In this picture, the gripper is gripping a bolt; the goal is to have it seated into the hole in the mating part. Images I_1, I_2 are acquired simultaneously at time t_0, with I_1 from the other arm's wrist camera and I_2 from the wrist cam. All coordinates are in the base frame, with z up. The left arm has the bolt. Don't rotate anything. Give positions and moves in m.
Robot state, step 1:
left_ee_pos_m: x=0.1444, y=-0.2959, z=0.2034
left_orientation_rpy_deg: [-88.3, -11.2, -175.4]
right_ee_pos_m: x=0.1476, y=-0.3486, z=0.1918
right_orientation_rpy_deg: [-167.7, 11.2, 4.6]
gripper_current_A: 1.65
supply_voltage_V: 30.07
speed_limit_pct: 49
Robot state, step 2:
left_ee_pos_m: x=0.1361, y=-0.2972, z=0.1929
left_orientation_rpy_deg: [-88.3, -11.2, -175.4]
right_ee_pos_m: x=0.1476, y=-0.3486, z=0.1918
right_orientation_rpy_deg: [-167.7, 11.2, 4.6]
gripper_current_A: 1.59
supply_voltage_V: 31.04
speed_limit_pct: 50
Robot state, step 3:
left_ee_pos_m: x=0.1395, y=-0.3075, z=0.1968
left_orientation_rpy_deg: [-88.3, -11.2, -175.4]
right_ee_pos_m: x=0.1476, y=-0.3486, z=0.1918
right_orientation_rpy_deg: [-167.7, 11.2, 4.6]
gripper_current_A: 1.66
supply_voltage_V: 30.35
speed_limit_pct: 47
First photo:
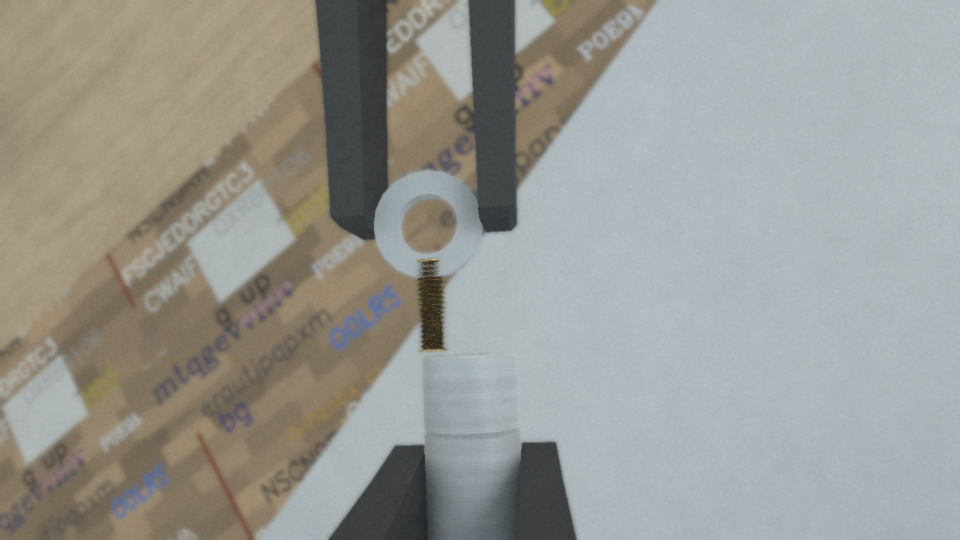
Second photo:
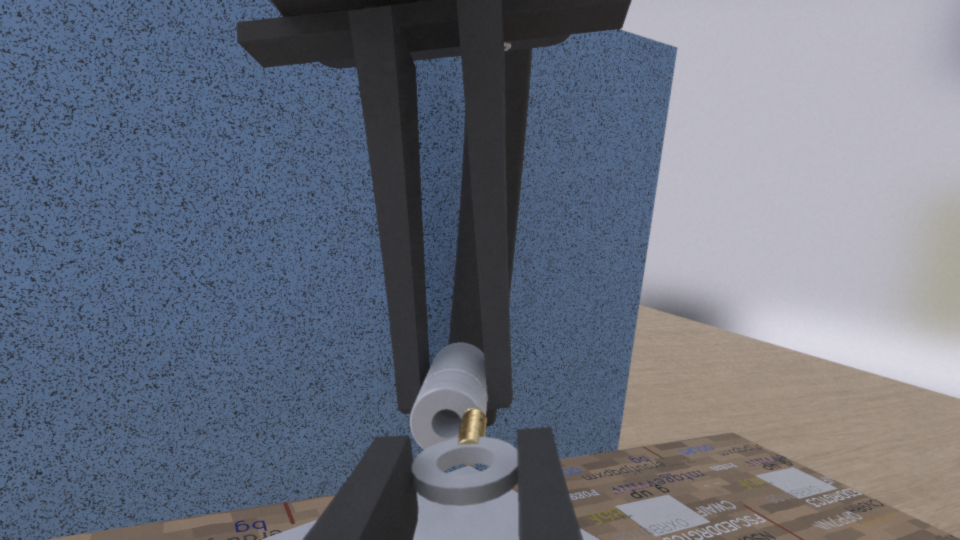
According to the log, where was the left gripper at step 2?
x=0.1361, y=-0.2972, z=0.1929

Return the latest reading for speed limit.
47%
